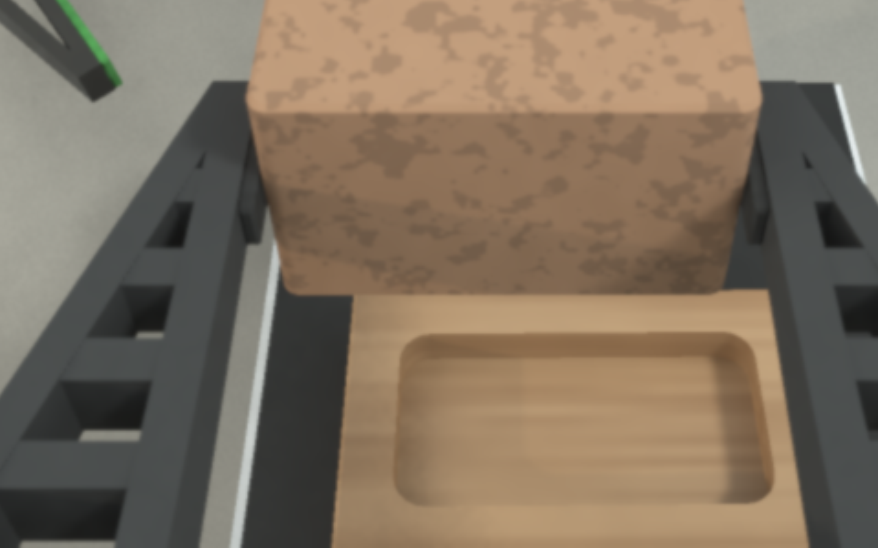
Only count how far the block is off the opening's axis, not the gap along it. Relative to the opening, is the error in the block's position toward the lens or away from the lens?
Toward the lens
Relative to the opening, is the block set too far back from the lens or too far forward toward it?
Too far forward toward the lens, 3.6 mm.
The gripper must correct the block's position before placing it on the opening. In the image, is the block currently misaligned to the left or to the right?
To the left
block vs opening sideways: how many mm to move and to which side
9.0 mm, right
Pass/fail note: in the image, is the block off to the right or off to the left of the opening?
Off to the left
